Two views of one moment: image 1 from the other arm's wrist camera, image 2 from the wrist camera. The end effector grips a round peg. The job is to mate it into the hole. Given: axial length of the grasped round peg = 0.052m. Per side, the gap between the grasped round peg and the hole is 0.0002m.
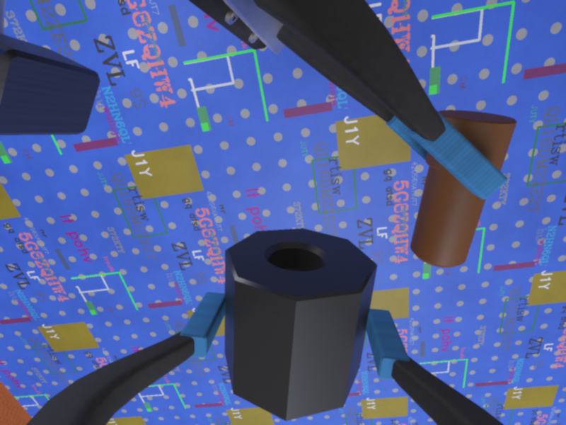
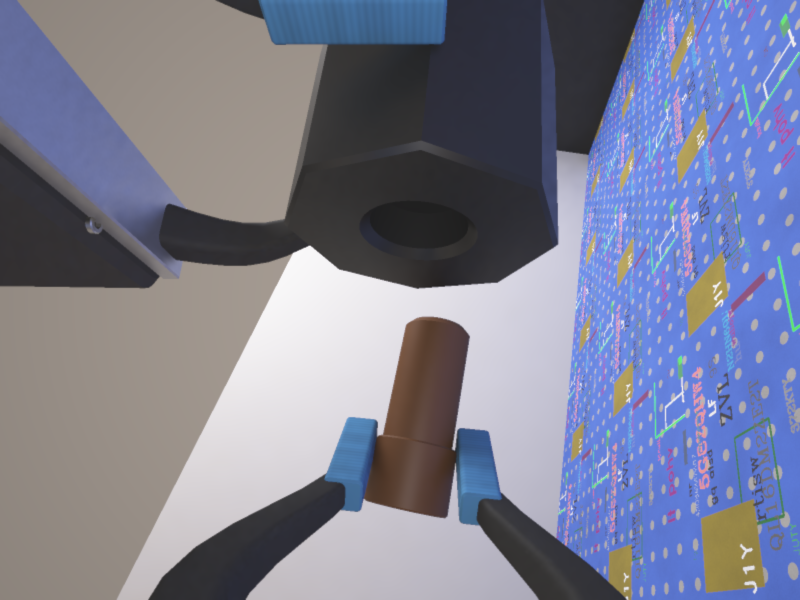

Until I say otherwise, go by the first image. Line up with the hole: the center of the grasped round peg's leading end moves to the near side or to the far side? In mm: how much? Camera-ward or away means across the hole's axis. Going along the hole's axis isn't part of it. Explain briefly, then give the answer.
The first image: tip at [436, 256], hole at [296, 255]
The second image: tip at [438, 326], hole at [417, 233]
Let g be the gap along the axis, d the offset away from the first image's camera, and s the offset to the right in the first image
s ≈ 50.1 mm
In the first image it looks 4.4 mm out along the axis: 0.9 g + 0.43 d - 0.1 s = 4.4
In the second image it looks 9.0 mm across the axis (right is positive): 0.99 d - 0.17 s = 9.0
Solving: g = 2.0 mm, d = 17.7 mm
=> 17.7 mm to the near side

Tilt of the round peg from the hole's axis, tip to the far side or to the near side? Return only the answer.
far side

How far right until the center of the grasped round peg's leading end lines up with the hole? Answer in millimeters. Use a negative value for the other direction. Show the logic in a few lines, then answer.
Tip at [436, 256], hole at [296, 255]
Gap along the axis ≈ 1.7 mm
Pushed straight in, it lands at [435, 260]
Its miss has a component of 137.9 px right
Scale that way ≈ 2.75 px/mm
Offset = 137.9 / 2.75 = 50.1 mm
=> -50.1
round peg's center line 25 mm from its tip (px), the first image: [453, 194]
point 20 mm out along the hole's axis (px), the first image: [300, 204]
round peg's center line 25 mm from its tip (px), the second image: [423, 408]
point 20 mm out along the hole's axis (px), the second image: [408, 327]
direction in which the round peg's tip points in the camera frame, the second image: [0.20, -0.91, 0.36]
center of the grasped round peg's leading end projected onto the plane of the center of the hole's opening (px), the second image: [438, 320]
